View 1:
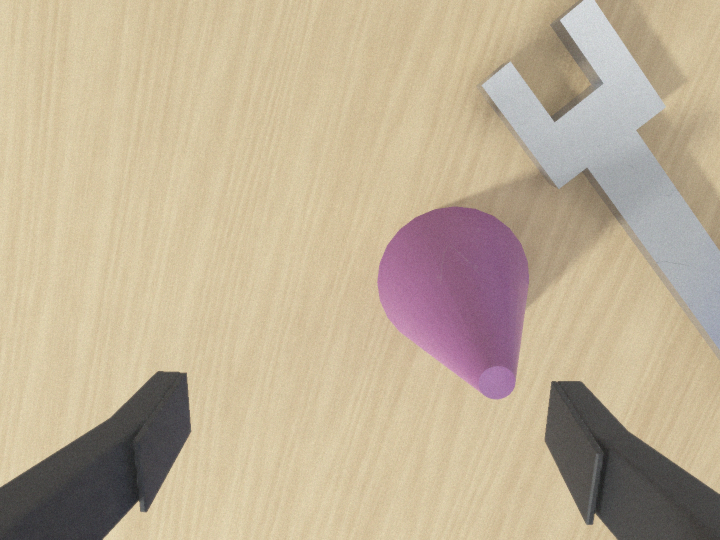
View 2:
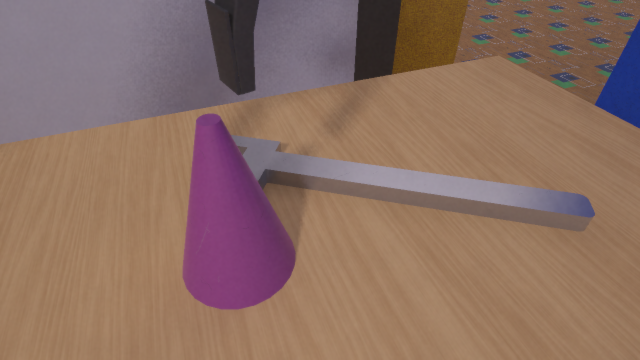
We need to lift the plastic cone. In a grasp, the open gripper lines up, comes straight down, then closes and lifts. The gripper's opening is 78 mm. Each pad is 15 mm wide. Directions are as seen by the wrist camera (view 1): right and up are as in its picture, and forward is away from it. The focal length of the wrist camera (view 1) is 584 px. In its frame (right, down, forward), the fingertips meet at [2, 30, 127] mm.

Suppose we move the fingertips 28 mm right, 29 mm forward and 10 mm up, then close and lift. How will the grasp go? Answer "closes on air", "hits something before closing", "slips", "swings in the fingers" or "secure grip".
secure grip

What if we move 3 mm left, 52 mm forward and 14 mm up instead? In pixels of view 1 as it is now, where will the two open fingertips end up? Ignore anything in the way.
[227, 317] and [481, 322]

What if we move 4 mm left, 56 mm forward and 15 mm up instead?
[227, 313] and [476, 319]
